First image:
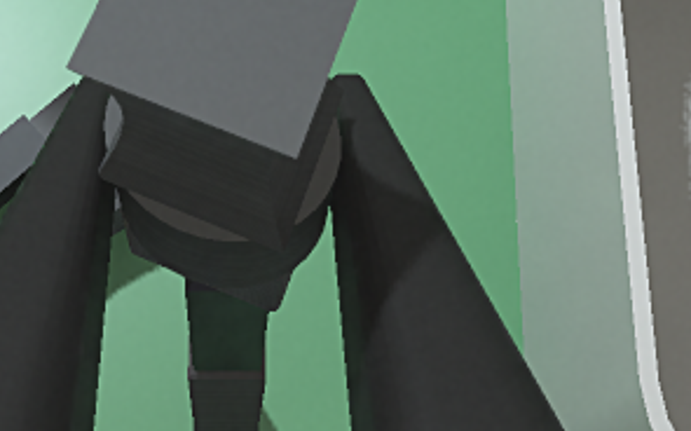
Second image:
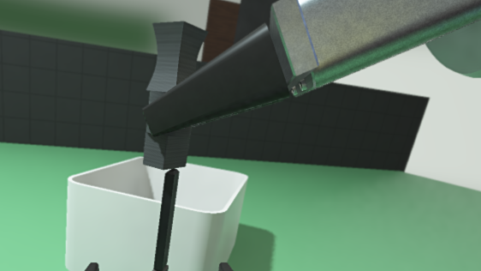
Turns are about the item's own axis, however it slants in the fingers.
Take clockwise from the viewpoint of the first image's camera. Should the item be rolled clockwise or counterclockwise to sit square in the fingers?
counterclockwise
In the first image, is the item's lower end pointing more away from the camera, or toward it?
away
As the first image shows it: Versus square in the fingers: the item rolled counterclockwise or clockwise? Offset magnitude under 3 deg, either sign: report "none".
clockwise
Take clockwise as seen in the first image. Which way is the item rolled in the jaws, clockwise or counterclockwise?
clockwise
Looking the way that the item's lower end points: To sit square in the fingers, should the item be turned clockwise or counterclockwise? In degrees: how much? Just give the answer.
22 deg counterclockwise
